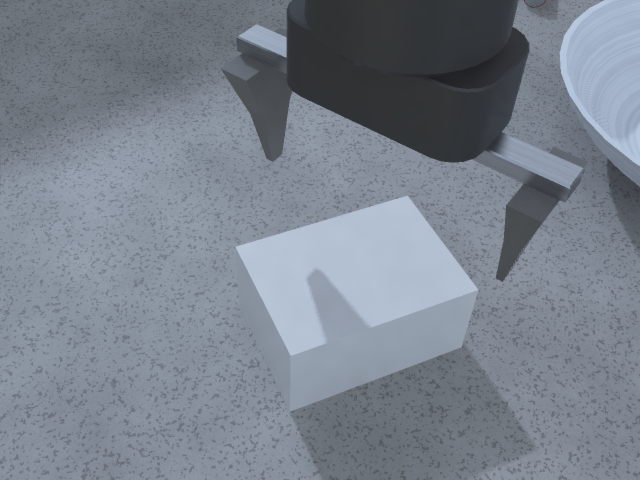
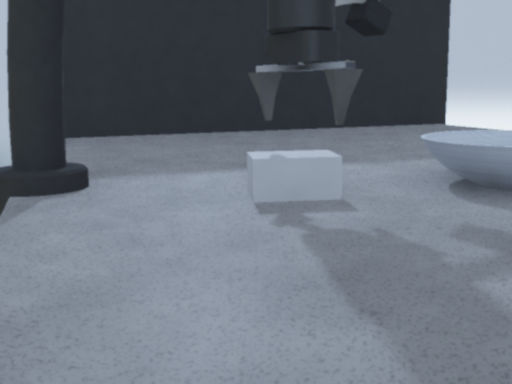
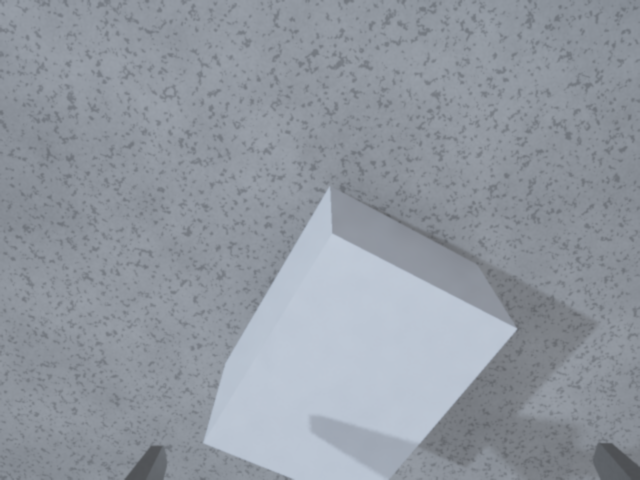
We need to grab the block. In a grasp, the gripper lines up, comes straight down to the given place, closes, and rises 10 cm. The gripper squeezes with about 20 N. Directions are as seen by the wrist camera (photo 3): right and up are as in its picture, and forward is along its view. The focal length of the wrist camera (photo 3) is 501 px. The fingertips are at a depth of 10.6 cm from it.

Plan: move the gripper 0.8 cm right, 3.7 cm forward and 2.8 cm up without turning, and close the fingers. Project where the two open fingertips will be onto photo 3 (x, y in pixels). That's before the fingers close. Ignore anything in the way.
(232, 302) and (550, 299)

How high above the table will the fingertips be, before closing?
1.8 cm

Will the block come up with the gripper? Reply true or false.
true
